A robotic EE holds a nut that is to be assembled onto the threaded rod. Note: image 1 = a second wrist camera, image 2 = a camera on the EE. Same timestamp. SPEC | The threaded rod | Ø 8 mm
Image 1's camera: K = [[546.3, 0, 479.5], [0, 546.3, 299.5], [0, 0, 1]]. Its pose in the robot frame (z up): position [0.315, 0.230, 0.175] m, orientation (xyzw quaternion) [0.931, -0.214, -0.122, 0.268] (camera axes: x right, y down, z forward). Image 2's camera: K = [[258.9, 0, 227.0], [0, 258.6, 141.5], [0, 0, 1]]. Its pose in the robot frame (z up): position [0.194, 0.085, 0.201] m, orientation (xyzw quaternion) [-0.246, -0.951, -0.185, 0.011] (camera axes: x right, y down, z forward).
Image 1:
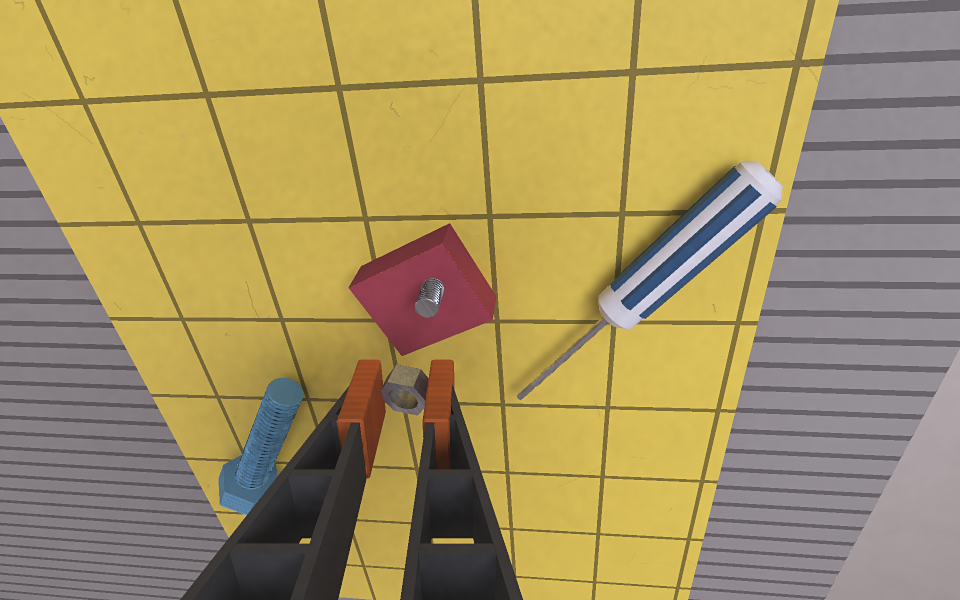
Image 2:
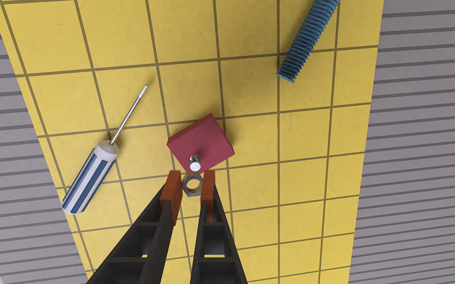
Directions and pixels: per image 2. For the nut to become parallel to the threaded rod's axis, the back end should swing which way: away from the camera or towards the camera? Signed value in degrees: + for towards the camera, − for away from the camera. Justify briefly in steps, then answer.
If it were straight, the nut would be seen about 29° from end-on
It's seen about 21° from end-on
Its back end leans 29 - 21 = 8° towards the camera, so its leading end points away from the camera
Answer: -8
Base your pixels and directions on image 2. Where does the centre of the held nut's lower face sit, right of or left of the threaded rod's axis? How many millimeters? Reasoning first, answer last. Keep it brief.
Leading end at (192, 182), threaded rod at (195, 166)
Gap along the axis ≈ 30.4 mm
Pushed straight on, it lands at (193, 161)
Its miss has a component of 2.3 px left
Scale that way ≈ 1.39 px/mm
Offset = 2.3 / 1.39 = 1.7 mm
Answer: Left, 1.7 mm
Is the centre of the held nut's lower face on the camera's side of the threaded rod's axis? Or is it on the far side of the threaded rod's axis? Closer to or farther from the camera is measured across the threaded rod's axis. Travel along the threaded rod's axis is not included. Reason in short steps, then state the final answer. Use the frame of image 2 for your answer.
Image 2: leading end at (192, 182), threaded rod at (195, 166)
Image 1: leading end at (411, 380), threaded rod at (426, 308)
Let g be the gap along the axis, d the offset away from image 2's camera, and s the offset to the right in image 2
s ≈ -1.6 mm
In image 2 it looks 9.3 mm out along the axis: 0.43 g + 0.9 d + 0.01 s = 9.3
In image 1 it looks 21.1 mm out along the axis: 0.6 g - 0.78 d + 0.21 s = 21.1
Solving: g = 30.3 mm, d = -4.1 mm
Answer: Camera's side
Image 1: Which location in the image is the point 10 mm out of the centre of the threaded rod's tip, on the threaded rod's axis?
(420, 326)
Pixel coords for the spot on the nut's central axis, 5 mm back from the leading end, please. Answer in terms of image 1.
(405, 394)
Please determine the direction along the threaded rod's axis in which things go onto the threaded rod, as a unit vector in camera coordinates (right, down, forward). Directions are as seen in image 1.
[0.11, -0.55, 0.83]
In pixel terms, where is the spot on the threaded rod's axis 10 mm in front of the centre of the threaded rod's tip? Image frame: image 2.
(195, 173)
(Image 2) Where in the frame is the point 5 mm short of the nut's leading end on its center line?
(193, 185)
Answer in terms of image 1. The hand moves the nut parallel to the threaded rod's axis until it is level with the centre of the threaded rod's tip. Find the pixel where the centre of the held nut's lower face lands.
(431, 319)
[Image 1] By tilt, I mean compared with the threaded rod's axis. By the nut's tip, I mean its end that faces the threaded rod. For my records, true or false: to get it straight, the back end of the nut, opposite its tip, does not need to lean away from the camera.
True
